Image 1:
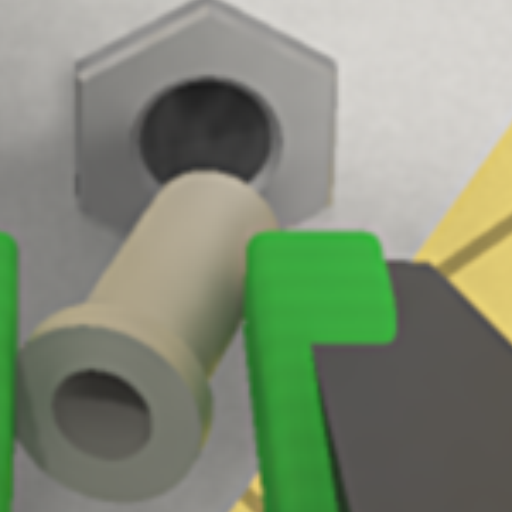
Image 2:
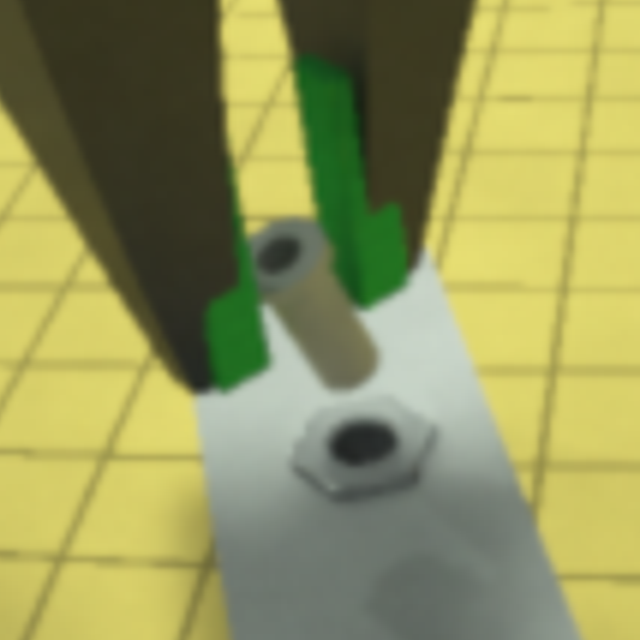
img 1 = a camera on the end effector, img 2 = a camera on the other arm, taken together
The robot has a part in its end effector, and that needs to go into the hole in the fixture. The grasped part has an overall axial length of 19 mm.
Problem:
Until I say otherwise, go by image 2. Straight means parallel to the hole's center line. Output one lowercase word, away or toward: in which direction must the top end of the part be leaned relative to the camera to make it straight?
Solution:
away
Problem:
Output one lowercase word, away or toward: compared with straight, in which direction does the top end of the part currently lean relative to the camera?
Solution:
toward
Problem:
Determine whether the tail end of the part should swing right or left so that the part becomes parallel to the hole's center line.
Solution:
Right
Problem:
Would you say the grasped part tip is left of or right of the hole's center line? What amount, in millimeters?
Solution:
Left, 0.1 mm
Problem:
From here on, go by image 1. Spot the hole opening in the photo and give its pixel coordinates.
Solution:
(205, 144)
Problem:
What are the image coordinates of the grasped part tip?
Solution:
(214, 232)
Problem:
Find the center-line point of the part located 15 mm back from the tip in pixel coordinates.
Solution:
(125, 376)
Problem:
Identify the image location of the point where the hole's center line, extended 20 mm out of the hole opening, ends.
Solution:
(224, 325)
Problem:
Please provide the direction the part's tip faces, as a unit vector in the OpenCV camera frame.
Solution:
[0.33, -0.43, 0.84]
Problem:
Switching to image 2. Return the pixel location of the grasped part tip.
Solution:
(348, 364)
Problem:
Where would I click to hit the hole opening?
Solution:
(362, 439)
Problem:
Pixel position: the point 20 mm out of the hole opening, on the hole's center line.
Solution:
(337, 292)
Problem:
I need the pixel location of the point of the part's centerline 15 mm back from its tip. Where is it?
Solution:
(293, 277)
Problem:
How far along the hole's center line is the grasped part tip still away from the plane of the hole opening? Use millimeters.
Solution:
10.6 mm
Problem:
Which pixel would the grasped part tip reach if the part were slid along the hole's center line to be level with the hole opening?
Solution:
(361, 439)
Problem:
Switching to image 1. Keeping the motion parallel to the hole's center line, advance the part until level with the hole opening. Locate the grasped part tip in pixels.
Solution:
(205, 143)
